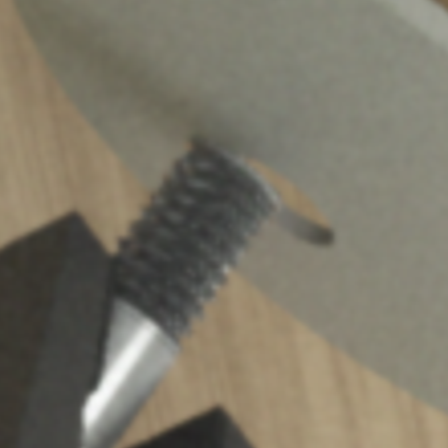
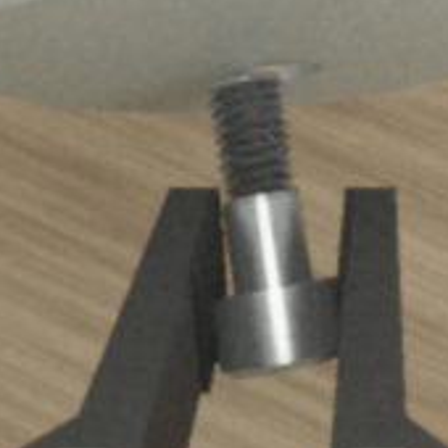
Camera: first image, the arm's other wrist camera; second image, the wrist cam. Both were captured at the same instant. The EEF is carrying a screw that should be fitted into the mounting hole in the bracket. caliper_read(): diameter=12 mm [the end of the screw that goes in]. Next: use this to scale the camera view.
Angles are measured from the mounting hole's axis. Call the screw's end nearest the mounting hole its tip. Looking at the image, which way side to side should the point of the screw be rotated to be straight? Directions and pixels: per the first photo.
Right
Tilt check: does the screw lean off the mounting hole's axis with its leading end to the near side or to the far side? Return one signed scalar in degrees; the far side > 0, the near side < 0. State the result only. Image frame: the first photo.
-7
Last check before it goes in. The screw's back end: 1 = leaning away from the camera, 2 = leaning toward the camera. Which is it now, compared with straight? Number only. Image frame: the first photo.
1
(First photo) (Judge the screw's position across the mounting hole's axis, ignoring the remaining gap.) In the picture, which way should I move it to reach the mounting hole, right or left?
right
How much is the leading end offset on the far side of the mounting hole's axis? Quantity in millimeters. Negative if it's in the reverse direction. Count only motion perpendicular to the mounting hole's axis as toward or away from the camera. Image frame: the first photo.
-2
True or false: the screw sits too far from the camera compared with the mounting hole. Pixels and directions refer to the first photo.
False
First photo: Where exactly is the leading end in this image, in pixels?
(238, 170)
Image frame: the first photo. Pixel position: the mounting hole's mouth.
(279, 201)
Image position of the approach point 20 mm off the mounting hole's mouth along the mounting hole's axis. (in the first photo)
(157, 360)
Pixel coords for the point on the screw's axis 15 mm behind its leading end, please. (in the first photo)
(148, 294)
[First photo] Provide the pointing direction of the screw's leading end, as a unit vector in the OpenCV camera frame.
[0.57, -0.74, 0.36]
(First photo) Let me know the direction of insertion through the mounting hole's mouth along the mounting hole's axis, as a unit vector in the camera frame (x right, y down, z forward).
[0.58, -0.67, 0.46]
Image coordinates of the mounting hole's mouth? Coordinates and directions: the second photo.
(278, 70)
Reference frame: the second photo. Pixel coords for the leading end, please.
(244, 80)
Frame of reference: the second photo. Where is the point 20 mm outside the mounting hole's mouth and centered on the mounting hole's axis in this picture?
(285, 205)
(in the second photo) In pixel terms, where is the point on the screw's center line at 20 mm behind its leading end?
(263, 213)
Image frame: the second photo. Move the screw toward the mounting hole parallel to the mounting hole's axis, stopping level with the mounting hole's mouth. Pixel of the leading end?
(244, 75)
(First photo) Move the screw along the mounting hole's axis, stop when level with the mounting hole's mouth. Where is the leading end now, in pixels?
(243, 164)
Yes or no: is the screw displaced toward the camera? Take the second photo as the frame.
No
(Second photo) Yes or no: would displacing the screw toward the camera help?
Yes
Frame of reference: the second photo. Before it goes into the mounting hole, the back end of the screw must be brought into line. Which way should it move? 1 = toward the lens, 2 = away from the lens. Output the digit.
1
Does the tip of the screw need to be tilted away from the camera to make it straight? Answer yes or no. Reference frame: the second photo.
yes
